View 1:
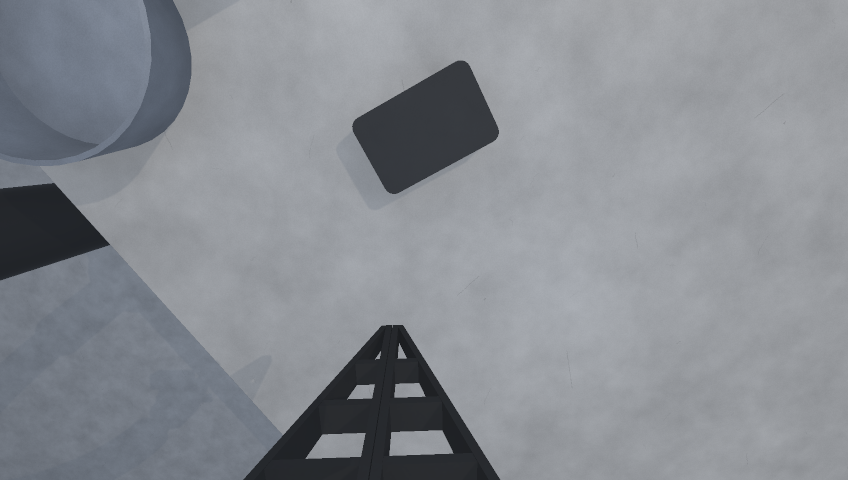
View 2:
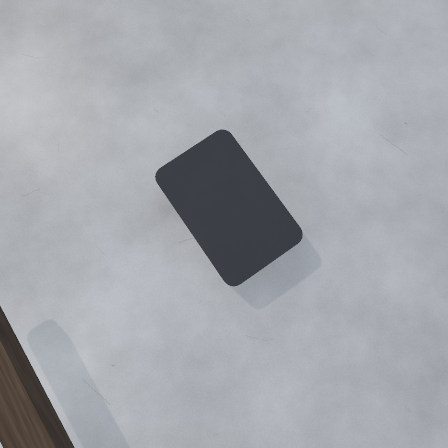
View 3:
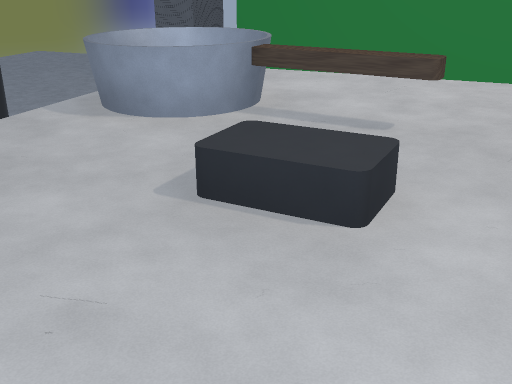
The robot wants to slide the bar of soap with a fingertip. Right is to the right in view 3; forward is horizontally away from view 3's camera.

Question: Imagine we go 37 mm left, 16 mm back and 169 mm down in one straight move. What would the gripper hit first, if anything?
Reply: Nothing
